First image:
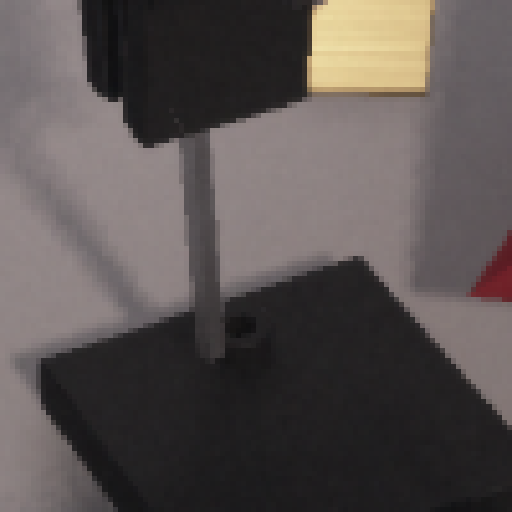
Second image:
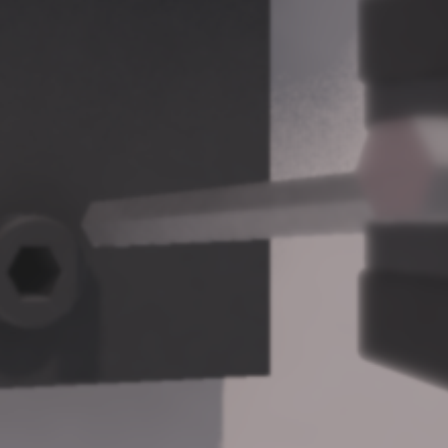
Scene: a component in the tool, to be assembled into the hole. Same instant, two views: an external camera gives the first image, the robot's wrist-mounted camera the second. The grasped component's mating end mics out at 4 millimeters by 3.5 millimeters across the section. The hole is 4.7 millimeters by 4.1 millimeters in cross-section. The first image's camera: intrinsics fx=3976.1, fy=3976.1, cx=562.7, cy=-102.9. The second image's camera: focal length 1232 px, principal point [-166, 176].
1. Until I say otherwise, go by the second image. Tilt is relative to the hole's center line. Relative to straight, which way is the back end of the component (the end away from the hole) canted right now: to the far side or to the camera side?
Far side
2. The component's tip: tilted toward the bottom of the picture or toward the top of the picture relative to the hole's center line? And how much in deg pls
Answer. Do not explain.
5° down
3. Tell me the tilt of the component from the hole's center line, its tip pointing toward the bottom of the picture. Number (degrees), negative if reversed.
5
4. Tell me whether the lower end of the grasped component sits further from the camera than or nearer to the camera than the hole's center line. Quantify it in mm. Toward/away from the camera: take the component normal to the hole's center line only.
5 mm further
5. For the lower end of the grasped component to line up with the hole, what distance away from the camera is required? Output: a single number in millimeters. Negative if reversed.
-5
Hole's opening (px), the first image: [238, 325]
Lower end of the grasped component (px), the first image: [211, 352]
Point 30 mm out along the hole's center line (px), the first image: [229, 131]
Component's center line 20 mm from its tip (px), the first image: [202, 233]
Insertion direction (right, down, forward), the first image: [-0.01, 0.85, 0.52]
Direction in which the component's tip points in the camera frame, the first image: [0.00, 0.80, 0.60]
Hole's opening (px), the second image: [36, 272]
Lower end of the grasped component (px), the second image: [101, 224]
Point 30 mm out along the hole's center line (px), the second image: [258, 312]
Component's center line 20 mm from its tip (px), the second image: [259, 211]
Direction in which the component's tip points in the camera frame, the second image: [-0.31, 0.08, 0.95]
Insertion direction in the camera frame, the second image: [-0.26, 0.00, 0.97]
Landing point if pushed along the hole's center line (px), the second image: [99, 224]
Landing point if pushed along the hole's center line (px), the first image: [211, 354]
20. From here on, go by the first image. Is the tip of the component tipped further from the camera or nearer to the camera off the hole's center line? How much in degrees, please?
6° further
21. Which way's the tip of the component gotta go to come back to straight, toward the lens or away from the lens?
Toward
